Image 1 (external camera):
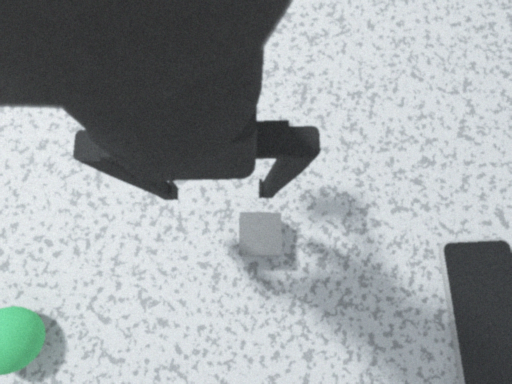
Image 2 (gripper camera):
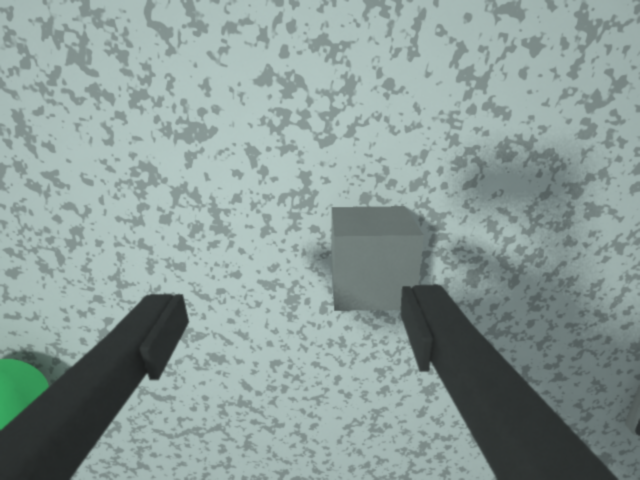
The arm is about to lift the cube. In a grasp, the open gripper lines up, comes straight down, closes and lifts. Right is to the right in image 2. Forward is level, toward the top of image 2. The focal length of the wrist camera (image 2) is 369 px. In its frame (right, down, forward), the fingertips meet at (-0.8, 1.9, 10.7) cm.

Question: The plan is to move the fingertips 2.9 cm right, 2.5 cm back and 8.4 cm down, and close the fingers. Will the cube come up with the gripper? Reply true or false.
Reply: true

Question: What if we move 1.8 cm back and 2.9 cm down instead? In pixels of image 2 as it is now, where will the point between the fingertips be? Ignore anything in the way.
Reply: (299, 301)

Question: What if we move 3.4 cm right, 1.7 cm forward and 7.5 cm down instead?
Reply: (378, 178)

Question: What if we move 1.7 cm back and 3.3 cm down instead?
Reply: (300, 292)

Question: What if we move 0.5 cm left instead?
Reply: (276, 303)

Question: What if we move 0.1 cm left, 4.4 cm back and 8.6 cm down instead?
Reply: (303, 282)

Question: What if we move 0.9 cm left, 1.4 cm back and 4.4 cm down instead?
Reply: (279, 272)

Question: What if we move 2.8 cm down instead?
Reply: (298, 260)

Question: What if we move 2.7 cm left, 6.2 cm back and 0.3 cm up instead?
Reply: (220, 457)
